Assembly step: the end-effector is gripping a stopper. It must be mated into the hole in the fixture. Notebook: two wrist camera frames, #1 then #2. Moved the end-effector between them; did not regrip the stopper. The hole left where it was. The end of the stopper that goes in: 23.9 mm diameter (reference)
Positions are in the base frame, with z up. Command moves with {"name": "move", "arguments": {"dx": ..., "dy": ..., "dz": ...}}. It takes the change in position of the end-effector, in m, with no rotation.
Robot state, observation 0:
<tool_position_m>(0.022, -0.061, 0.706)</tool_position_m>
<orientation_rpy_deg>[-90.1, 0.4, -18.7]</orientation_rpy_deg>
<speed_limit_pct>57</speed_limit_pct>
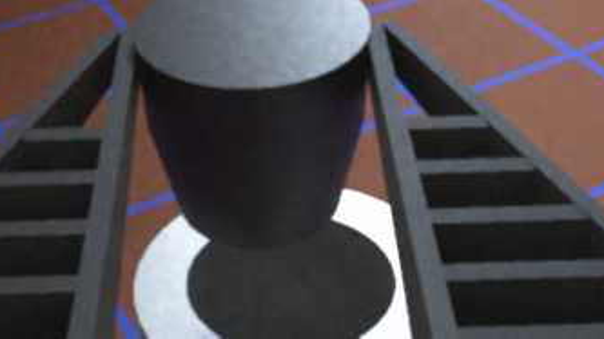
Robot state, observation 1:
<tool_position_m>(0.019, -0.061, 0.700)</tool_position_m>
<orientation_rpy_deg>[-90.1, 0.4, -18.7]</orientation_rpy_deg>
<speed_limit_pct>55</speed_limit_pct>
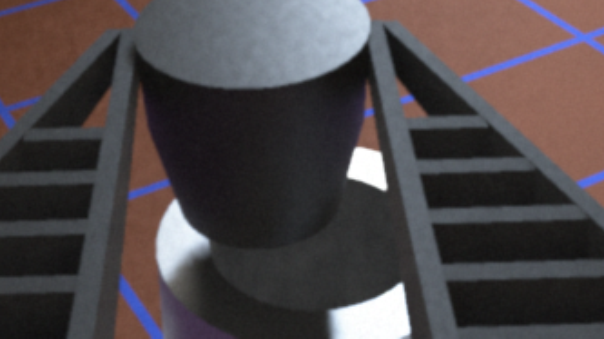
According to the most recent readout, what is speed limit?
55%
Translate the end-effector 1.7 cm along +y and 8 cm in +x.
{"name": "move", "arguments": {"dx": 0.080, "dy": 0.017, "dz": 0.000}}
